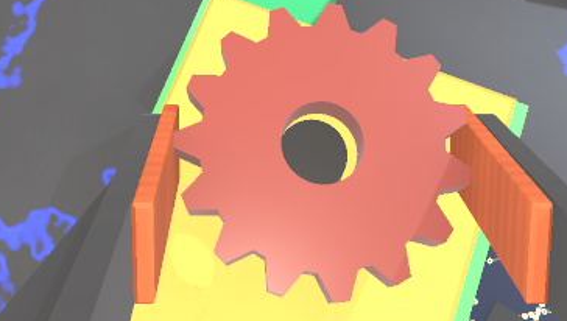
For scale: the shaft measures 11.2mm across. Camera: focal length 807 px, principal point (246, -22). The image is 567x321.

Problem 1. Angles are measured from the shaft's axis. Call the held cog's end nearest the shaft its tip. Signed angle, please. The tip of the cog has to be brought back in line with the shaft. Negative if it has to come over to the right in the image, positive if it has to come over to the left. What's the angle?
-3°

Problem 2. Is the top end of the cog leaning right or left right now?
Right

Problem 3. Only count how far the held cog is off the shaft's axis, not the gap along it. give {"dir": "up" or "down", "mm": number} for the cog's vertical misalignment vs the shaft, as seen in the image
{"dir": "down", "mm": 1}
